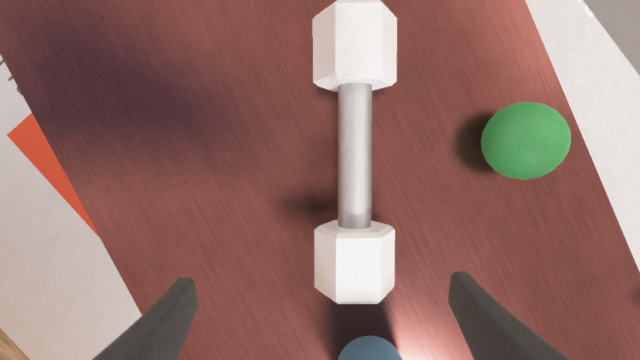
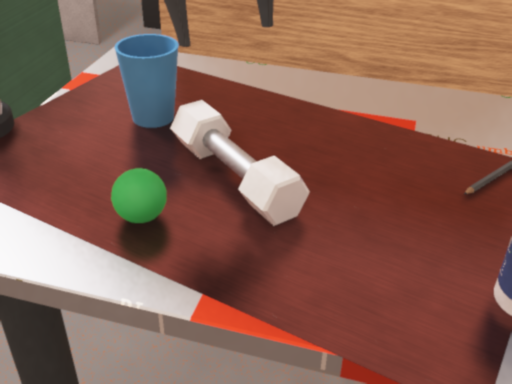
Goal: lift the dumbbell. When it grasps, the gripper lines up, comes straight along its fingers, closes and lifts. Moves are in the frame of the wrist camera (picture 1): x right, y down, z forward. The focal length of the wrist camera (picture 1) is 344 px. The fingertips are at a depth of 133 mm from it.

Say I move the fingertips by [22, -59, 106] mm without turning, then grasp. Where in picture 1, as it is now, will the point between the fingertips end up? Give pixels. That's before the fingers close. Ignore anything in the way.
[353, 156]

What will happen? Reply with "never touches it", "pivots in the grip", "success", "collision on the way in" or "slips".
slips

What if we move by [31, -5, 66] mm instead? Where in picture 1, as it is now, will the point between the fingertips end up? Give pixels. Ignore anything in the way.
[375, 244]

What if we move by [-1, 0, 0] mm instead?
[319, 290]
